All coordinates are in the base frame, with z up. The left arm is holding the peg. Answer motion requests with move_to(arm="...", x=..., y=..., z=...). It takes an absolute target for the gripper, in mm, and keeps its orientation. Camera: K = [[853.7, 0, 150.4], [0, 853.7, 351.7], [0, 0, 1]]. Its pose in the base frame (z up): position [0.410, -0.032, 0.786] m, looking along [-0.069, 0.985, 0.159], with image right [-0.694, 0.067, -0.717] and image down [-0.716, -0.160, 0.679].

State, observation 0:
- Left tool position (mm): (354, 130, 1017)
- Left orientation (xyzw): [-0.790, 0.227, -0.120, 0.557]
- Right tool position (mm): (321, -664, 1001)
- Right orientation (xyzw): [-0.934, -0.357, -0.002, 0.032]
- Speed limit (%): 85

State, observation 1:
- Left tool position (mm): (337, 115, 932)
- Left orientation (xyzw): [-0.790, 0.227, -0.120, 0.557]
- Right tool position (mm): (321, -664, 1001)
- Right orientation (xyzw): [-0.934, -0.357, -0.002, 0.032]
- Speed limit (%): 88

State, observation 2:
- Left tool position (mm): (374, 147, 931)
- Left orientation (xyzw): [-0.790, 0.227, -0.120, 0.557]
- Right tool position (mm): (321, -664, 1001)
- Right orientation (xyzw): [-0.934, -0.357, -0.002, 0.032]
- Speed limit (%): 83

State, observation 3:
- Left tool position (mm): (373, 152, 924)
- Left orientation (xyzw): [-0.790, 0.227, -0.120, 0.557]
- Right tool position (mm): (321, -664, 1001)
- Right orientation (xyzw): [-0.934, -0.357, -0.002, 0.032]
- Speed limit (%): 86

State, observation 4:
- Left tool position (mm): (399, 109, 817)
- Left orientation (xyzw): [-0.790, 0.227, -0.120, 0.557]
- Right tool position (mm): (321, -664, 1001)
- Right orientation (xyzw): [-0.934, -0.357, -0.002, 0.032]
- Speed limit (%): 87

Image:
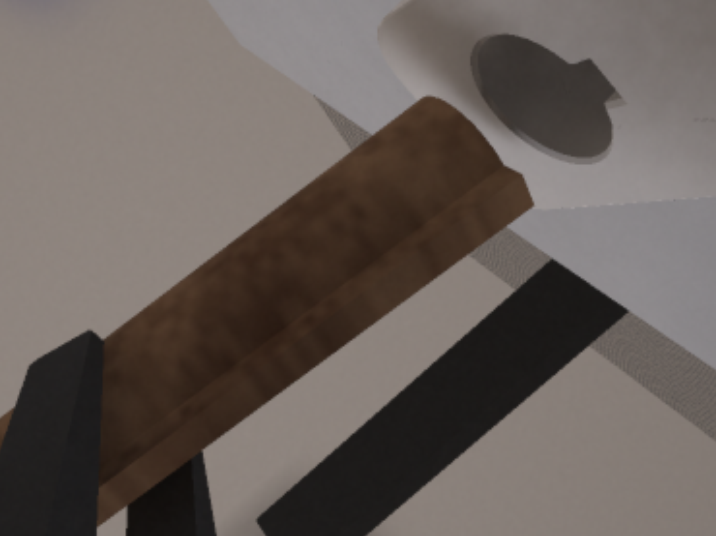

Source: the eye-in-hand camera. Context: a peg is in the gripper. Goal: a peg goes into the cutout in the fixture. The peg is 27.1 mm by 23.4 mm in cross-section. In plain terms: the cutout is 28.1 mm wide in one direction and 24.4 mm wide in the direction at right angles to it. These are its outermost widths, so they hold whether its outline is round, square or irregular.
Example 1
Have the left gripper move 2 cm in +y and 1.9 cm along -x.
move_to(arm="left", x=380, y=129, z=817)

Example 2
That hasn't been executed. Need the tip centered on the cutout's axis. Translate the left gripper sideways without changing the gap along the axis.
move_to(arm="left", x=398, y=103, z=816)
